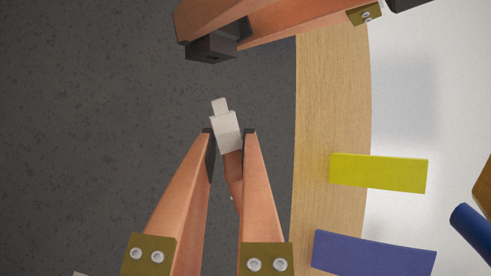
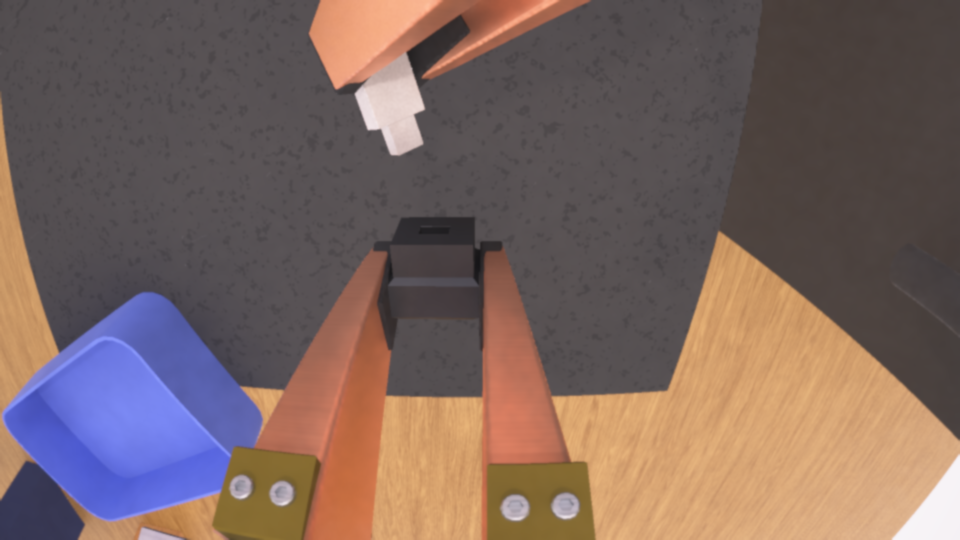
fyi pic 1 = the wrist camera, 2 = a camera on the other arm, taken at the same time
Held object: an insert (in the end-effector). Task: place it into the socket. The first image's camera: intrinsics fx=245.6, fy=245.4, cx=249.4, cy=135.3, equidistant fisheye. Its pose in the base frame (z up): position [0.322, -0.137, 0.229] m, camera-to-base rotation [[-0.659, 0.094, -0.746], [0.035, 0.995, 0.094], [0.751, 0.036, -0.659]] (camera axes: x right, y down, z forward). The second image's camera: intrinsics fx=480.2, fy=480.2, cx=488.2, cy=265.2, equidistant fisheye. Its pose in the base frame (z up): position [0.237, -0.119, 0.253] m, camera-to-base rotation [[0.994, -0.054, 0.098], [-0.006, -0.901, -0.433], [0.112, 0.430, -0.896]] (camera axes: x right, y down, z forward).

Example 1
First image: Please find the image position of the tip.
[217, 99]
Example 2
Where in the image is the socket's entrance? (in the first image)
[211, 58]
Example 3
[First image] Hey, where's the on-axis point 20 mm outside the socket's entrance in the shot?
[213, 93]
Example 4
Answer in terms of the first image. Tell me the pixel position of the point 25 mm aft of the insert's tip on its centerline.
[228, 140]
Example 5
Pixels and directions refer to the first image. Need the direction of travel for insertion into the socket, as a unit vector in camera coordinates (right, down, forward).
[-0.07, -1.00, -0.06]
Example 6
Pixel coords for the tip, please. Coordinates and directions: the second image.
[407, 149]
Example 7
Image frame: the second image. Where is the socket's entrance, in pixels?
[434, 230]
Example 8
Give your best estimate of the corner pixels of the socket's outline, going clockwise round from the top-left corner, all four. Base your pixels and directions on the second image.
[420, 226], [450, 226], [448, 233], [418, 234]
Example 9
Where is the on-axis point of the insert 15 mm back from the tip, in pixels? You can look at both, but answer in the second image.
[389, 98]
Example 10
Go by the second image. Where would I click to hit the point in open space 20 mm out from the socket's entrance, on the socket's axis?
[431, 161]
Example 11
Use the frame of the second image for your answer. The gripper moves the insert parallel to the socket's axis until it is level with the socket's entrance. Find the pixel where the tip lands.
[412, 224]
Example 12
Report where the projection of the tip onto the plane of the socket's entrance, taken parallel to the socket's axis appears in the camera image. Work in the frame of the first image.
[215, 61]
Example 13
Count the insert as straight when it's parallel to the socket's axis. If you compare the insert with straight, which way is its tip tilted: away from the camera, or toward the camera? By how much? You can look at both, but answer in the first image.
Toward the camera, 12 degrees
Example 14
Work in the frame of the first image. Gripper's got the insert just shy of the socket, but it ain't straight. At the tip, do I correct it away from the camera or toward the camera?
Away
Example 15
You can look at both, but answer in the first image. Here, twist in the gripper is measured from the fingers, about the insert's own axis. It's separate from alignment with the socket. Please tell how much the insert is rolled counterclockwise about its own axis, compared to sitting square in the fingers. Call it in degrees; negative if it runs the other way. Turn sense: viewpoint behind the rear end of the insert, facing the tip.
-19
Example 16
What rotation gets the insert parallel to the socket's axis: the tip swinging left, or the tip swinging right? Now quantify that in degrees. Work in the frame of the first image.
11° right
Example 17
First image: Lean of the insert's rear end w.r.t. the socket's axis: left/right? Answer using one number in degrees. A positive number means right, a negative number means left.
11
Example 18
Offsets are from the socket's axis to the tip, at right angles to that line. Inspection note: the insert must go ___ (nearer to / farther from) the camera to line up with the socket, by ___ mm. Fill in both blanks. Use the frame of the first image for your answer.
Nearer to, 7.8 mm
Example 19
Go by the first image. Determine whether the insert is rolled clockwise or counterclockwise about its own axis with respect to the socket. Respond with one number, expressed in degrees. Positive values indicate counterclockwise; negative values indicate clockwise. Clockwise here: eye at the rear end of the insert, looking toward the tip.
39
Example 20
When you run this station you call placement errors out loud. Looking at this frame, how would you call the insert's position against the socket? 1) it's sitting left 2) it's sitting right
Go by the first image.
2
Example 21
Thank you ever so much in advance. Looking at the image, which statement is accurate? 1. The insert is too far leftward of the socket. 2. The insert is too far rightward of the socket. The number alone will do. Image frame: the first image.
2
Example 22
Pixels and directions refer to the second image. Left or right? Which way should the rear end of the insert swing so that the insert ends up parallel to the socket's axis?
Right
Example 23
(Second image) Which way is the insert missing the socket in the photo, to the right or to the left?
It's missing it to the left.
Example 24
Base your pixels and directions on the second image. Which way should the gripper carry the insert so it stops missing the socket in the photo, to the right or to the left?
It should carry it to the right.
